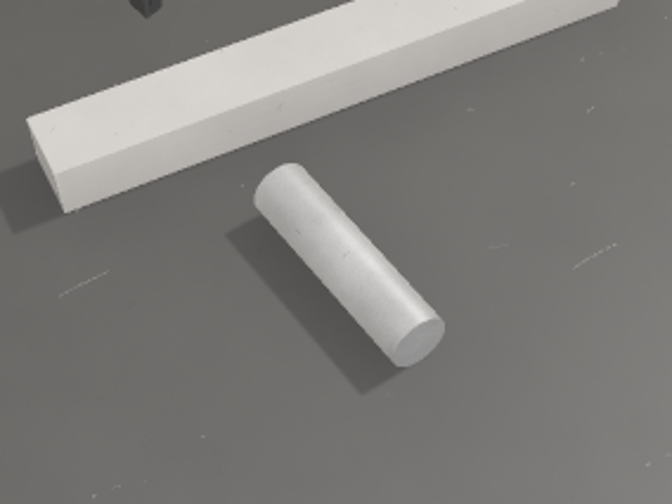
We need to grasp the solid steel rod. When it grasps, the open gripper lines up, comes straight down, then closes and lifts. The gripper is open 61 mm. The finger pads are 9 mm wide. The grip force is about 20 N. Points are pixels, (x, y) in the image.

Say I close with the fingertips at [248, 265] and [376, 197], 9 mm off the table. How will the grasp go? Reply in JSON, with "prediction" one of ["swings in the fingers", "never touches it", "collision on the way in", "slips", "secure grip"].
{"prediction": "secure grip"}
